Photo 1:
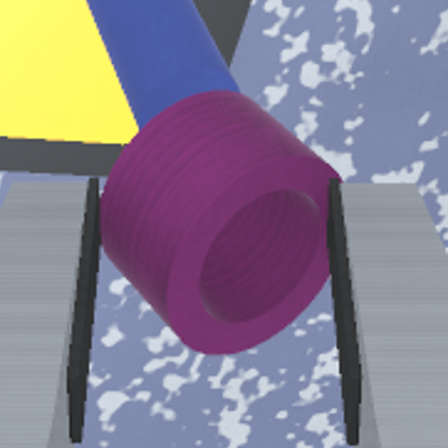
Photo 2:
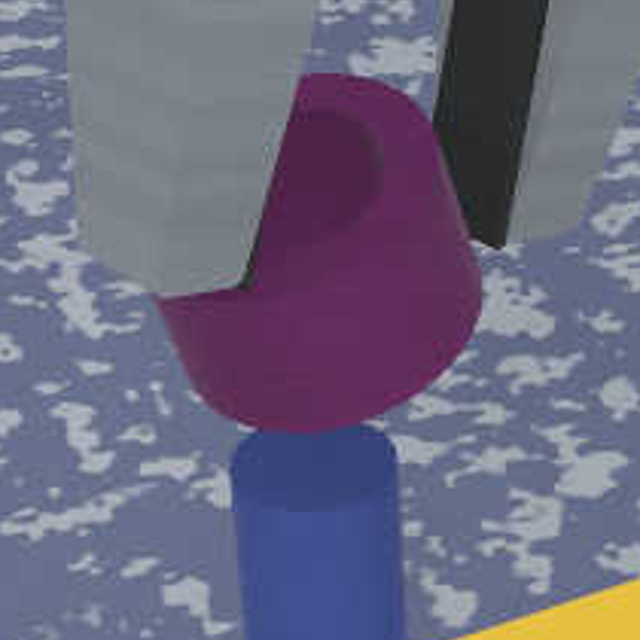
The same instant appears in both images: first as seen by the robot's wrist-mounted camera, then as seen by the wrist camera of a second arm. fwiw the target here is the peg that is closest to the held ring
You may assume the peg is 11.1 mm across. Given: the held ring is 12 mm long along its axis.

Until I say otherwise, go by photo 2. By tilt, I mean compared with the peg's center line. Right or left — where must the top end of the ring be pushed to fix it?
It must be pushed to the right.

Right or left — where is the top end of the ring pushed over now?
It is pushed over to the left.

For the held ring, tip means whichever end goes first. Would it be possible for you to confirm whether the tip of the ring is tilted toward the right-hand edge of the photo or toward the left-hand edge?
It is tilted toward the right-hand edge.

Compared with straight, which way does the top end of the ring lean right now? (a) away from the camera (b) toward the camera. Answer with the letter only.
b

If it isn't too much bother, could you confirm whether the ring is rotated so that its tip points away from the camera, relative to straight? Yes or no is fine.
Yes

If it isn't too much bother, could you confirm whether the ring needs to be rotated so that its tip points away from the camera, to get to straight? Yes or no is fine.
No

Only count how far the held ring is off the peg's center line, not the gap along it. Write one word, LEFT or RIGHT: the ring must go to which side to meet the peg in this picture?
LEFT

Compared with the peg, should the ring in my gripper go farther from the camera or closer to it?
It should go closer to the camera.
